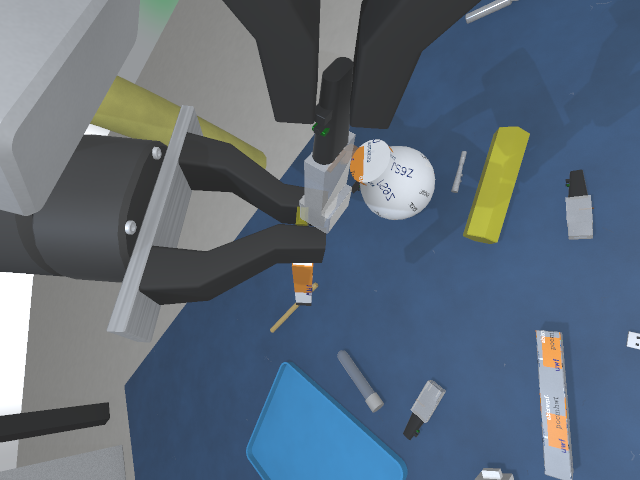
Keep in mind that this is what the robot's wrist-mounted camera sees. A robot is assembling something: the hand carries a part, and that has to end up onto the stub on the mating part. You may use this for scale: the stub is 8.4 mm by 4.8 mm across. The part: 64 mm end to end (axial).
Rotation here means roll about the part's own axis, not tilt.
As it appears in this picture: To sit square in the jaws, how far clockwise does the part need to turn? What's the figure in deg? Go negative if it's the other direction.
-30

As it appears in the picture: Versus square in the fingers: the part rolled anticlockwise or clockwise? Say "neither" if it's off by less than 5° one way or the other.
clockwise

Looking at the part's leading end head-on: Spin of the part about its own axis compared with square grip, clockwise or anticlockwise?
anticlockwise

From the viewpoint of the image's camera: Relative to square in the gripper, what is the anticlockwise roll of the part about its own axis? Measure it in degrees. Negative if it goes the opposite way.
-30
